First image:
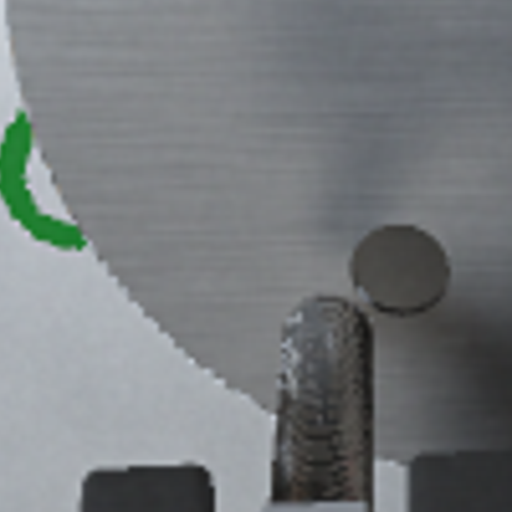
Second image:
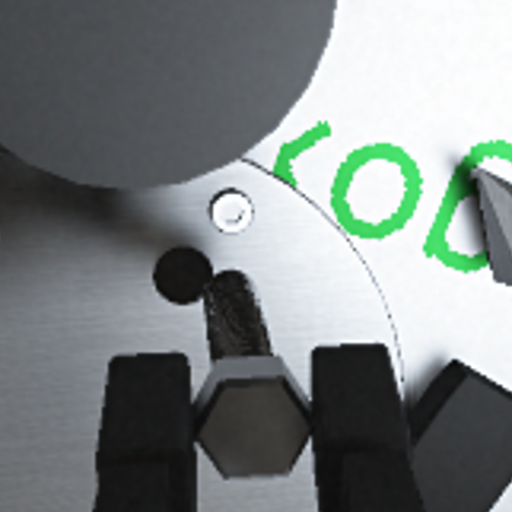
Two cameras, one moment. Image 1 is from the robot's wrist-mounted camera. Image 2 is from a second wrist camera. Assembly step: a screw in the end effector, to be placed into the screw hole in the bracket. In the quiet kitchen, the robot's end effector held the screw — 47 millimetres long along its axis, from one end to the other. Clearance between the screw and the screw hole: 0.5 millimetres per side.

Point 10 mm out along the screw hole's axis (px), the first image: (392, 319)
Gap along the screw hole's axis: 12.0 mm
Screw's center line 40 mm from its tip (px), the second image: (250, 406)

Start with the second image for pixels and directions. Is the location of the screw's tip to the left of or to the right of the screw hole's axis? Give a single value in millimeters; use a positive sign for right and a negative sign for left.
5.3

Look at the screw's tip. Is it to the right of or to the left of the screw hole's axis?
Right

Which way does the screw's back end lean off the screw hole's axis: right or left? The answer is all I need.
Left
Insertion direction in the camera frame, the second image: [-0.19, -0.44, 0.88]
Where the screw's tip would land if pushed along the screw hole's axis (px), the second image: (219, 269)
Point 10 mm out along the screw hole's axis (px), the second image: (191, 297)
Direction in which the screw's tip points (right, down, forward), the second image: [-0.11, -0.45, 0.88]
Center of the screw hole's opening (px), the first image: (400, 270)
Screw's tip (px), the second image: (230, 295)
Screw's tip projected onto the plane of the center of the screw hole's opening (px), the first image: (341, 275)
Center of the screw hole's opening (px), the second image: (183, 276)
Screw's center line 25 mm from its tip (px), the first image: (322, 474)
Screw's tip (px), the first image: (328, 334)

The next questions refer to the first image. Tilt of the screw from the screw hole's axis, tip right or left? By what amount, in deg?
Left, 4 deg

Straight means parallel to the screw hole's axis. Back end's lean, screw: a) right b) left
a
